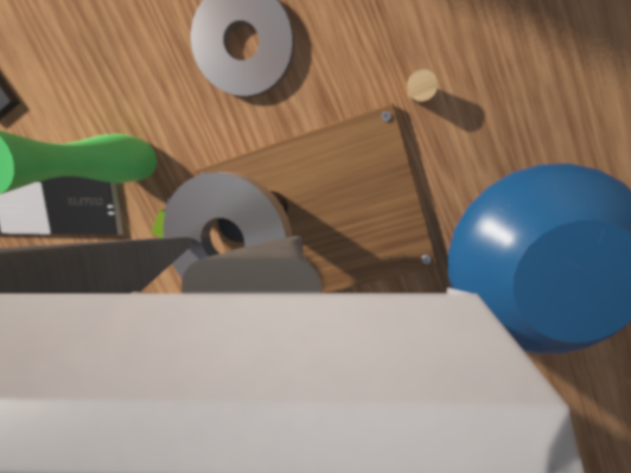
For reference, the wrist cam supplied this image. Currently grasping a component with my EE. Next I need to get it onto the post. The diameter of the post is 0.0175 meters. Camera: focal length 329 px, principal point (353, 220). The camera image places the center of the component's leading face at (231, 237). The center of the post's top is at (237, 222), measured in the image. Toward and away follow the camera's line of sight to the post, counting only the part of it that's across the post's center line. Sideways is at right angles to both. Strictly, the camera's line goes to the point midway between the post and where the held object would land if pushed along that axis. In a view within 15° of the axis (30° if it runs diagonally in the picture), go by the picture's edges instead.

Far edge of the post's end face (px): (220, 231)
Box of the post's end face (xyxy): [217, 202, 257, 242]
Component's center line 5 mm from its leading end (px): (224, 240)
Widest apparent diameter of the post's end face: 41 px
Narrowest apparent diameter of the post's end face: 38 px
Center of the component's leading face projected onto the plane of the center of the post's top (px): (237, 234)

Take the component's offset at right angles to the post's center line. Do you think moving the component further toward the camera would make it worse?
No

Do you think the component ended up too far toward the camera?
No

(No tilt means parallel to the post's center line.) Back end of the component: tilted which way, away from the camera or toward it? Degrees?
Away from the camera, 6.0°

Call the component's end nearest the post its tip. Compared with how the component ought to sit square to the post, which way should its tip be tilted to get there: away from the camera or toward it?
Away from the camera
